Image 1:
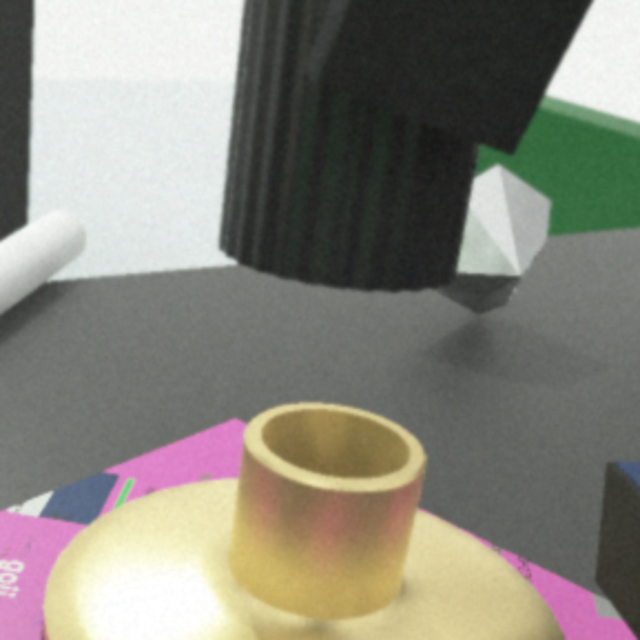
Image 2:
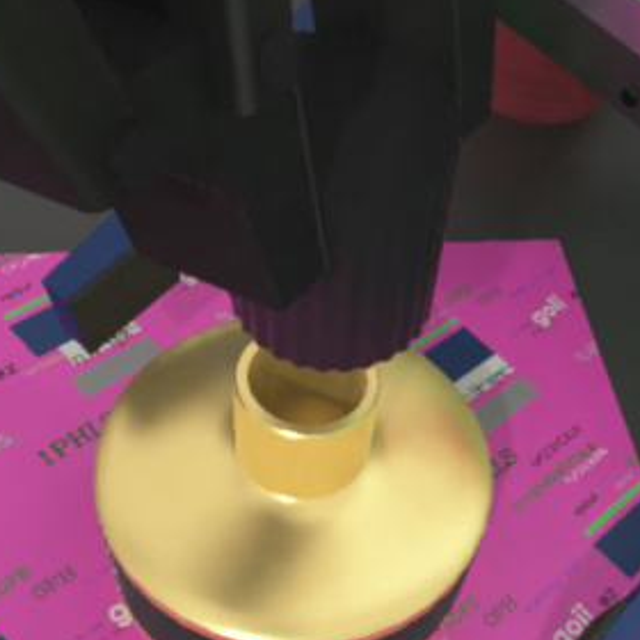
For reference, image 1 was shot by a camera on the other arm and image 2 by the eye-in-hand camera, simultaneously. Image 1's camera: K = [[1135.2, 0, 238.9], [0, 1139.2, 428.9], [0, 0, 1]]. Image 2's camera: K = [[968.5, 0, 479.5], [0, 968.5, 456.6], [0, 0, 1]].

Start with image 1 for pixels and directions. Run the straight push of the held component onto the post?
No. Swing the held component's top 4° nearer to the camera, pivoting on its leading end. Shift the held component 3.2 mm to the right. Then slide it straight on.
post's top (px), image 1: (335, 441)
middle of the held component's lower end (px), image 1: (336, 258)
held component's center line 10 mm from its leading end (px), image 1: (350, 164)
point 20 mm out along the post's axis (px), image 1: (363, 277)
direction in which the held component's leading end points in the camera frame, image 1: [-0.11, 0.92, 0.38]
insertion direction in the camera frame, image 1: [-0.11, 0.89, 0.44]
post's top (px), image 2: (308, 377)
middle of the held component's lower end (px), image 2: (332, 289)
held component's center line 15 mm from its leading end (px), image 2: (335, 205)
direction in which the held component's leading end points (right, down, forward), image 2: [-0.16, 0.50, 0.85]
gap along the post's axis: 21.7 mm
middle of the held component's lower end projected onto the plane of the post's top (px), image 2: (322, 390)
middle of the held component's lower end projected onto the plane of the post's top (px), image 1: (308, 437)
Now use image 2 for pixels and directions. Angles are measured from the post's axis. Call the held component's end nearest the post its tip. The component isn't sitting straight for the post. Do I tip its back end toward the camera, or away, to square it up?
Away
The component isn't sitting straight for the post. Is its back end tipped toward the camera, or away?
Toward
